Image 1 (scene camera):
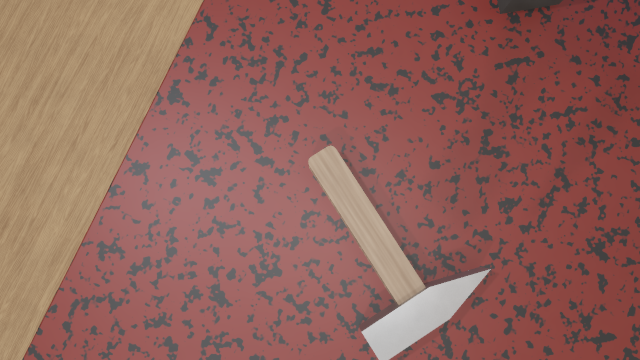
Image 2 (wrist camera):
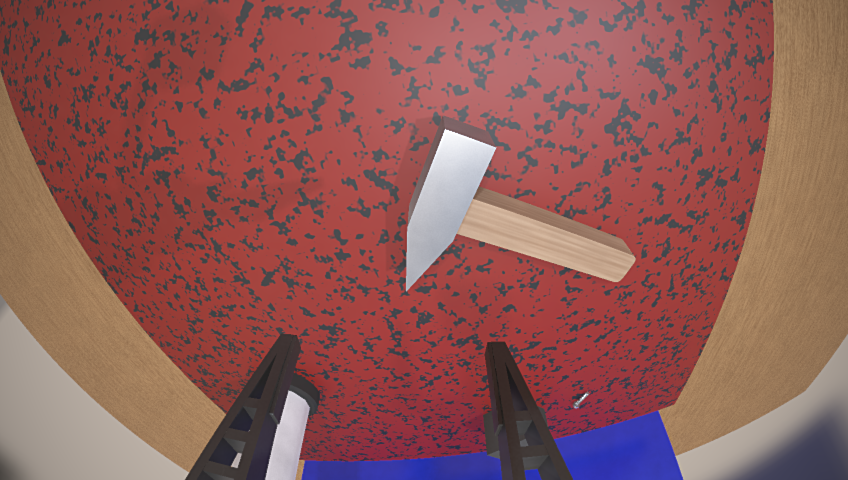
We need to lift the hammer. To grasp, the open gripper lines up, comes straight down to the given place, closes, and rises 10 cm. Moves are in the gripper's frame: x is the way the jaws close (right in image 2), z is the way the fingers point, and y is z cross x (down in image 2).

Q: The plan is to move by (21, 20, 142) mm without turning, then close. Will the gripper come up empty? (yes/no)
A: no

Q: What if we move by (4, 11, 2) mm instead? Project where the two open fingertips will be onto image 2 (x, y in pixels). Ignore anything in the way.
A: (319, 359) and (492, 364)
